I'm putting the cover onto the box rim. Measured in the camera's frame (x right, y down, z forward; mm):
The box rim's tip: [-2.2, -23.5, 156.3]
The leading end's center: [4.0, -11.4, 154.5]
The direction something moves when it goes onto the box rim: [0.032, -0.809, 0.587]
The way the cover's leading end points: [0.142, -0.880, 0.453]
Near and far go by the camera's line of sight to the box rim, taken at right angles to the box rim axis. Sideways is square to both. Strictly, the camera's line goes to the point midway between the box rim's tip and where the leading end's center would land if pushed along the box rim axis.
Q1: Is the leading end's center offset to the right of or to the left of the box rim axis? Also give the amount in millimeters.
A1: right, 6.6 mm
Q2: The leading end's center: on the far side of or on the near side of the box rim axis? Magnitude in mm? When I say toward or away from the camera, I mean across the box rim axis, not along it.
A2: far side, 5.6 mm
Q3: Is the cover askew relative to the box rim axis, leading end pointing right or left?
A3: right
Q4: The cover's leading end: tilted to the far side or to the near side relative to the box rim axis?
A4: near side
